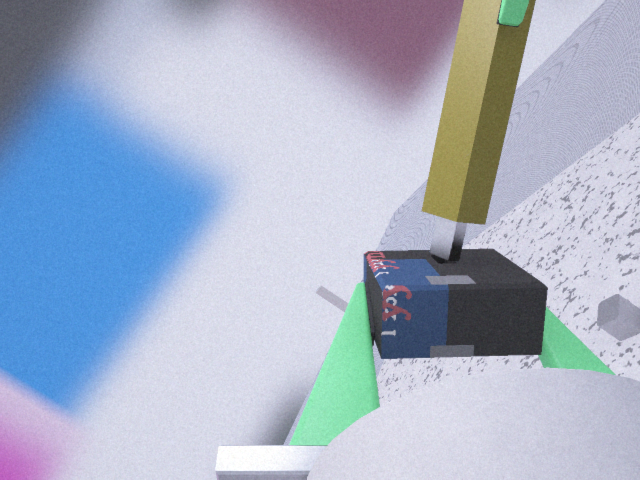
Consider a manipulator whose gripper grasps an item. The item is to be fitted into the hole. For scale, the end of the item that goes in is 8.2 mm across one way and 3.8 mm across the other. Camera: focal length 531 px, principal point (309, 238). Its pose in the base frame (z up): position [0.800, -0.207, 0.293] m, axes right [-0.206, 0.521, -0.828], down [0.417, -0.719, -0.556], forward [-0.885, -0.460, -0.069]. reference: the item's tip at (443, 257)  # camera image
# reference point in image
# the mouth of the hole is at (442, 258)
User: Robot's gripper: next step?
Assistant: Tilt the item's rear end 9° left and 5° towards the camera, pivoting on its tip. Roll it 24° clockwise, as seen from its rear end. Then guide it straight in.

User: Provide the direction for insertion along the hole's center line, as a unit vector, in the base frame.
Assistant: [0.19, -0.80, -0.57]

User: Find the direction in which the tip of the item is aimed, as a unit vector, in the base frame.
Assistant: [0.27, -0.87, -0.42]

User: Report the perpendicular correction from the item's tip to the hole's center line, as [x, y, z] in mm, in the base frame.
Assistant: [-0.2, -0.2, 0.2]

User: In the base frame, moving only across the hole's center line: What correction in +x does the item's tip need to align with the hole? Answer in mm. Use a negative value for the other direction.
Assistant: -0.2

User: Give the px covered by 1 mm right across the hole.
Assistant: 3.8

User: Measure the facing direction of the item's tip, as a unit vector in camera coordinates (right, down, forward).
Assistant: [-0.16, 0.97, 0.19]

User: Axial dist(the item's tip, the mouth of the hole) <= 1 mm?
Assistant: Yes

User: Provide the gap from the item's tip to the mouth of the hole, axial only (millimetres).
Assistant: 0.5

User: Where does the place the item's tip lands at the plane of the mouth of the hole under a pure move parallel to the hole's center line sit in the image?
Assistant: (443, 259)

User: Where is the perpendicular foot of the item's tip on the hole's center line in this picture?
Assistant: (443, 256)

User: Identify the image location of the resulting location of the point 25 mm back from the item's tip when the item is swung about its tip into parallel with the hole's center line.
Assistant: (448, 164)
